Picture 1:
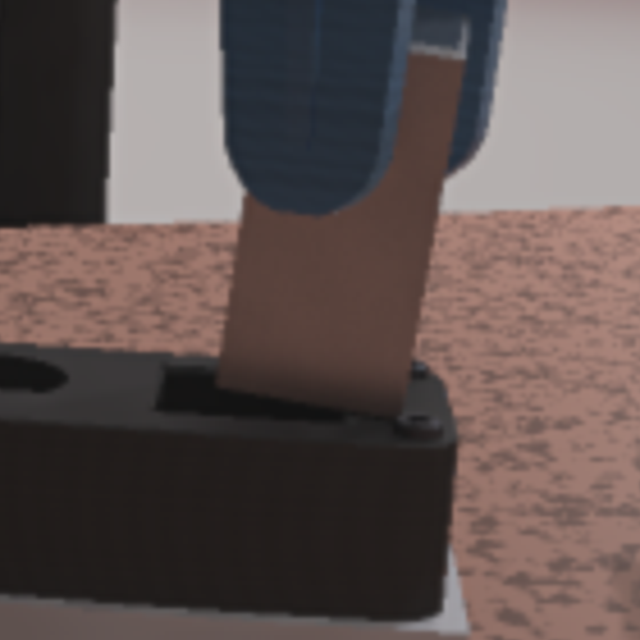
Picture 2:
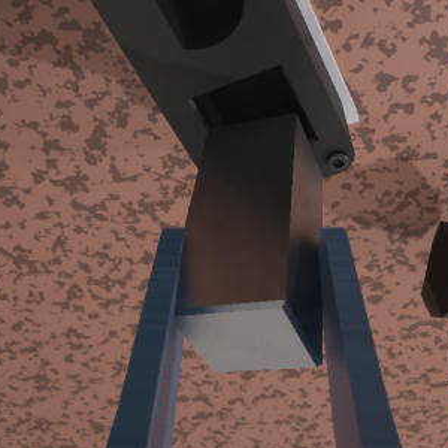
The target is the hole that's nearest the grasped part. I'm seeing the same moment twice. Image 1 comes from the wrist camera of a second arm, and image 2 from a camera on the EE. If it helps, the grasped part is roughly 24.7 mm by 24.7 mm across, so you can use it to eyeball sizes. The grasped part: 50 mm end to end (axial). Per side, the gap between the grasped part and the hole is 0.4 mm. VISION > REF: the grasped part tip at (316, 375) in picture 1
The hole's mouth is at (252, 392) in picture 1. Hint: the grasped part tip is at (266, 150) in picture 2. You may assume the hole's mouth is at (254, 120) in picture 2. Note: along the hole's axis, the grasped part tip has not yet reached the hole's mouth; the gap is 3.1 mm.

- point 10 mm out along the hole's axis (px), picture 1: (256, 321)
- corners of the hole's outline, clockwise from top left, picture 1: (165, 365), (343, 376), (346, 422), (151, 410)
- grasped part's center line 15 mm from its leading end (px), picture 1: (333, 272)
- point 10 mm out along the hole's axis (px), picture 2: (254, 143)
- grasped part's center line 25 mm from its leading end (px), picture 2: (257, 230)
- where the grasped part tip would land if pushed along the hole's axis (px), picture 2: (266, 143)
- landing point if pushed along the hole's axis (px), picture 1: (314, 396)
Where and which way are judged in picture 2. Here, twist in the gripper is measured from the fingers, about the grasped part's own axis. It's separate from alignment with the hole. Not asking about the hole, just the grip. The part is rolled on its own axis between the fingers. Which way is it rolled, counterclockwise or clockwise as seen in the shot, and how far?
Counterclockwise, 20°
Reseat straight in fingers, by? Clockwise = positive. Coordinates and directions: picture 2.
+20°
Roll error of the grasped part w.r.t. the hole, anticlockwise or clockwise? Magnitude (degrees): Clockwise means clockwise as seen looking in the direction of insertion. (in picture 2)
clockwise, 5°
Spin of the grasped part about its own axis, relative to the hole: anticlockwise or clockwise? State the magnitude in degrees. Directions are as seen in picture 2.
clockwise, 5°
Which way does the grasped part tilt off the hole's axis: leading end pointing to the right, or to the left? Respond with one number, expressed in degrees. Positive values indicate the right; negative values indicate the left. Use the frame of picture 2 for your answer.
6
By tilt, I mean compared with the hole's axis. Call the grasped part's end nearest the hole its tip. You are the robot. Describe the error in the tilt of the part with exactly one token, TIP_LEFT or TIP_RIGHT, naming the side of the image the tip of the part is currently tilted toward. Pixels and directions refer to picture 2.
TIP_RIGHT
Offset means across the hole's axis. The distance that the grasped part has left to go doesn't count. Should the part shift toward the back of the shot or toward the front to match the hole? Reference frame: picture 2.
Toward the front
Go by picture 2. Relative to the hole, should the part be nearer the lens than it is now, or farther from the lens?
Nearer
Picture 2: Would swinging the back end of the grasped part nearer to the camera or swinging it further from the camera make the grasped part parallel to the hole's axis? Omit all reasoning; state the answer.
nearer
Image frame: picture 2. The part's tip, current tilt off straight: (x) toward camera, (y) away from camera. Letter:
x
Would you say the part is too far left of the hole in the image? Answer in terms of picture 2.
No
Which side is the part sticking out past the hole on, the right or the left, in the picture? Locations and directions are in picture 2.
right
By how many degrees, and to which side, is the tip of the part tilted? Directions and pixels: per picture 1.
5° to the left
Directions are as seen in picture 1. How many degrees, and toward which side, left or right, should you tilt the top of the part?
5 degrees, left
